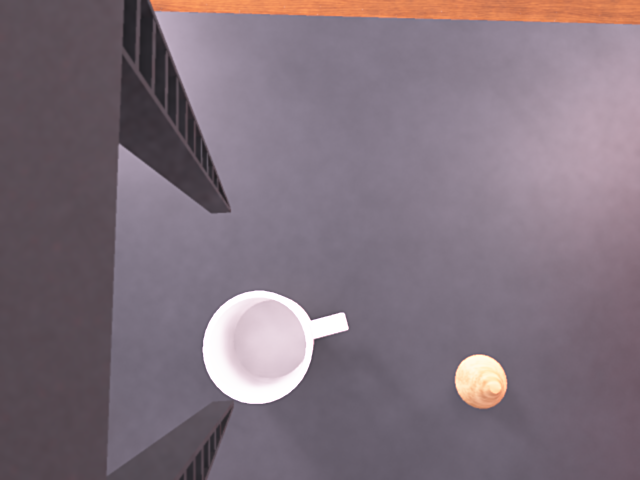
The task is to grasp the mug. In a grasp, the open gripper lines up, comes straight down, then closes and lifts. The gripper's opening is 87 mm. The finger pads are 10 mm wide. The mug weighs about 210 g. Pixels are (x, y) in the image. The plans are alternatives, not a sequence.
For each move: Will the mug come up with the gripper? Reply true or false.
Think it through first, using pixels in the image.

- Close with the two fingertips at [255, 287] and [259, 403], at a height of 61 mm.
Way in: clear.
The fingers overlap it by 26 mm from their tips.
Width at the pads: 76 mm
Once gripped, the pads press on it head-on.
Weight: about 210 g
Center of mass: [274, 339], 10 mm horizontally from the middle of where it's gripped
The pads can hold that.
Answer: true

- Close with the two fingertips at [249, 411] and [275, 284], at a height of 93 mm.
Way in: clear.
Between the pads: nothing. They close 6 mm short of it.
Answer: false

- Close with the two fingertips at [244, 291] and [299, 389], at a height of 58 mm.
Way in: clear.
The fingers overlap it by 29 mm from their tips.
Width at the pads: 75 mm
Once gripped, the pads press on it head-on.
Weight: about 210 g
Center of mass: [274, 339], 2 mm horizontally from the middle of where it's gripped
The pads can hold that.
Answer: true

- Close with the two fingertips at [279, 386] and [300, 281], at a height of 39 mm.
Way in: a finger hits the mug at [265, 400].
Answer: false

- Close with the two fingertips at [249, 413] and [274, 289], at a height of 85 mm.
Way in: clear.
The fingers overlap it by 2 mm from their tips.
Width at the pads: 75 mm
Once gripped, the pads press on it head-on.
Weight: about 210 g
Center of mass: [274, 339], 7 mm horizontally from the middle of where it's gripped
The pads can hold that.
Answer: true
